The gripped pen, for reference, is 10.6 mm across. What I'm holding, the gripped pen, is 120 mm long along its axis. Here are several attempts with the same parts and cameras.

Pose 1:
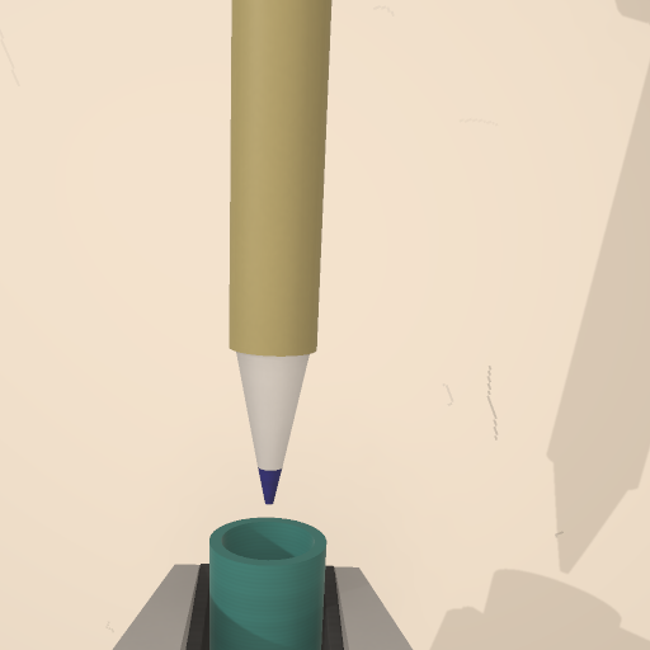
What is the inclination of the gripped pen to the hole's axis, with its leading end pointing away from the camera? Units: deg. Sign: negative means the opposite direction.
0

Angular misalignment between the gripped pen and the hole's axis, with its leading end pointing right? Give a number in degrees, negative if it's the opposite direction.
0

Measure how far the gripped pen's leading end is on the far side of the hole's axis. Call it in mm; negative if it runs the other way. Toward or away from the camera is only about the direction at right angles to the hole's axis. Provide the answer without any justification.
0

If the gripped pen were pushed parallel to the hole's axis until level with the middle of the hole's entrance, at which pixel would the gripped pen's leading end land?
[268, 539]

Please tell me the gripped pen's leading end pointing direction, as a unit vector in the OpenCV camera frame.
[-0.04, 0.95, 0.31]

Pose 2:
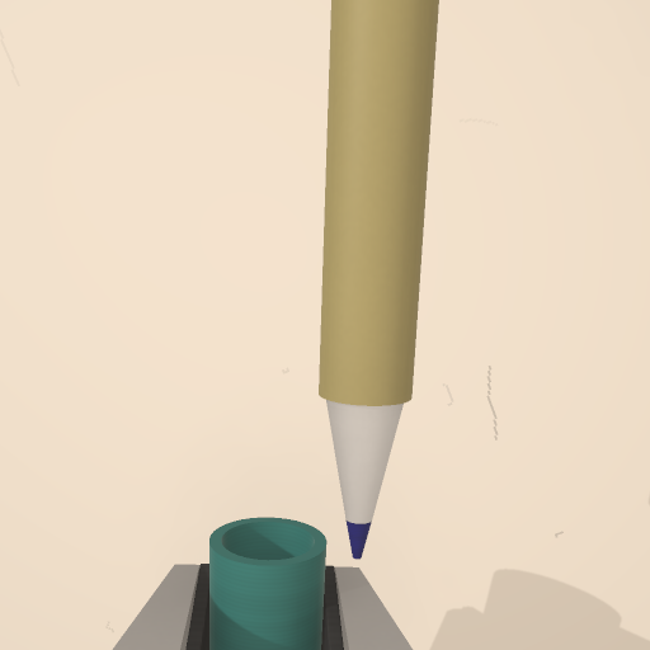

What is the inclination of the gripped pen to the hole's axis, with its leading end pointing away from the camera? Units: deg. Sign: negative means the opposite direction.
-1

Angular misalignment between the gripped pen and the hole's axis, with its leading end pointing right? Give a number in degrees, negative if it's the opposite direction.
1

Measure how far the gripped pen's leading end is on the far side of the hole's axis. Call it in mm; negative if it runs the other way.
-7

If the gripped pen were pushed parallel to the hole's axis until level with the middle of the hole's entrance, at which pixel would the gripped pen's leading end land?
[356, 568]

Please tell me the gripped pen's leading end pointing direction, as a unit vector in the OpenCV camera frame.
[-0.03, 0.96, 0.29]

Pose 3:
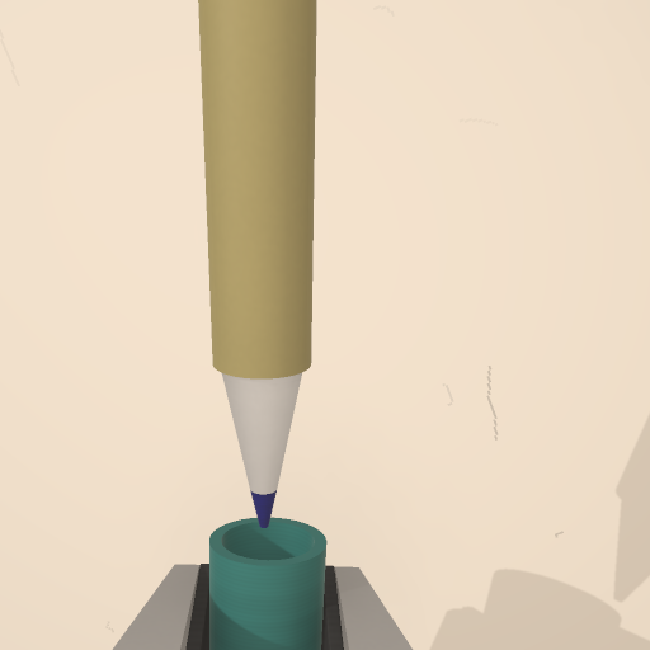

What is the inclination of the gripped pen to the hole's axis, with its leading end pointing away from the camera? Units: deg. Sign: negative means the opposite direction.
7

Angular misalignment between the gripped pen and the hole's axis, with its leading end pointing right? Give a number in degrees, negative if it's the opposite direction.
2

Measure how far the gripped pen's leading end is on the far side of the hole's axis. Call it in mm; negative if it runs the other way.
-8

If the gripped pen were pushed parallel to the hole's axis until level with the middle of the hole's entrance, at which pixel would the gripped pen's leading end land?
[263, 567]

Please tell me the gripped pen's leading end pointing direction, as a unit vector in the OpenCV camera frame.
[-0.02, 0.91, 0.42]
